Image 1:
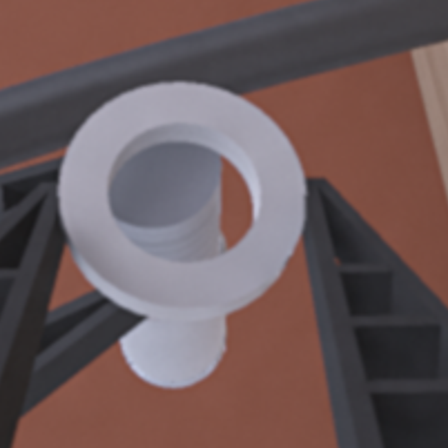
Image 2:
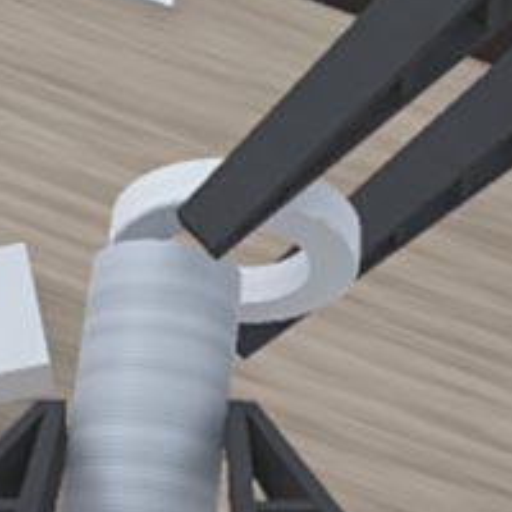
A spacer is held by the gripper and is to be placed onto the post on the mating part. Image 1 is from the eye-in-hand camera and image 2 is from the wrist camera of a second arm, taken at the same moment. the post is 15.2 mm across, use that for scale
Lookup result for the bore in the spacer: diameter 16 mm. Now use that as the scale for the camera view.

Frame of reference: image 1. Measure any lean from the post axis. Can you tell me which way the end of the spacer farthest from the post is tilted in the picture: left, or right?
Right
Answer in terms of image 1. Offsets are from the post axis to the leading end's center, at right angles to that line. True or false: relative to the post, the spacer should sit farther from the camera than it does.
True
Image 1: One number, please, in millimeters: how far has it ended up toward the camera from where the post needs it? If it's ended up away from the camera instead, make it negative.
+6 mm
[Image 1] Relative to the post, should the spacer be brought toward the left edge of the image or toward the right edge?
It should be brought toward the left edge.
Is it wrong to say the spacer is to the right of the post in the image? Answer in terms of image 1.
No
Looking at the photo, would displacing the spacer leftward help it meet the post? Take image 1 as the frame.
Yes
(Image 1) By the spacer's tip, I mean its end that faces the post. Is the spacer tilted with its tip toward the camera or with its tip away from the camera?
It's tilted 2.5° with its tip toward the camera.
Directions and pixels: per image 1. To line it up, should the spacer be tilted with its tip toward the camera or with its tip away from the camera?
Tilt it 2.5° with its tip away from the camera.
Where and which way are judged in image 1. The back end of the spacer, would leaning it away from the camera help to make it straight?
No
